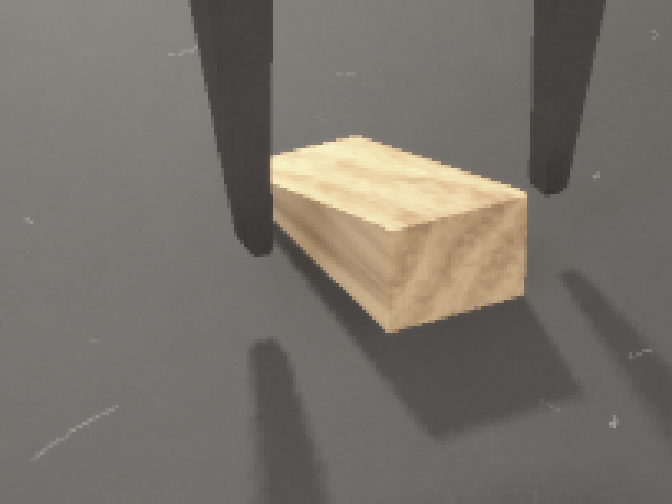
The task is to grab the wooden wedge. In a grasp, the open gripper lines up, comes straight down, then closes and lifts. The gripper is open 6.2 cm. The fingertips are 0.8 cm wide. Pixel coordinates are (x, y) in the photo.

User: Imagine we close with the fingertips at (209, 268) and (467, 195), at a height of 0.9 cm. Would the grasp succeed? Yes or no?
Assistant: Yes
